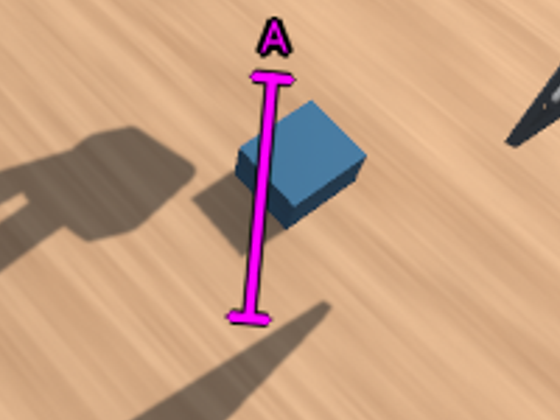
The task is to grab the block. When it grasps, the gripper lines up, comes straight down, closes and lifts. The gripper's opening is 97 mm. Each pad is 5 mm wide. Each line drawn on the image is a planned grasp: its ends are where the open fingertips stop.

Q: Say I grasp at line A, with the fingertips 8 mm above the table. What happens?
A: It slips out as the fingers close.
